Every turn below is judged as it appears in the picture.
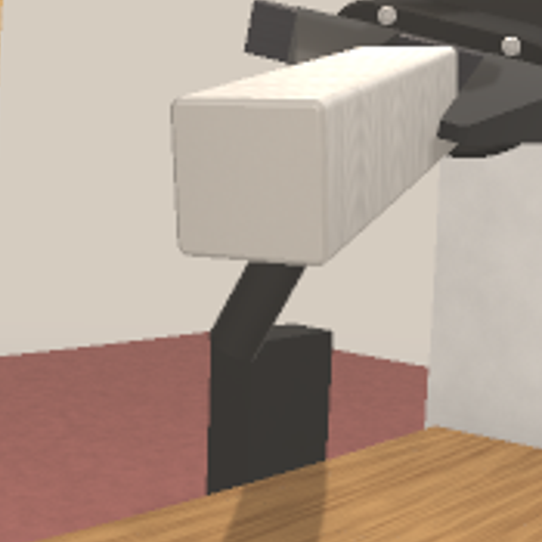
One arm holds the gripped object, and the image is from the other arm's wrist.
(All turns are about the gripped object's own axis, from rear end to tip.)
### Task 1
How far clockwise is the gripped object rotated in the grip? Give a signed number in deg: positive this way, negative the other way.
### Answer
-14

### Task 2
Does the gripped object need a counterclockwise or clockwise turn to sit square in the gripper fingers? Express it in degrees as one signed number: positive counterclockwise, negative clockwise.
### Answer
-14
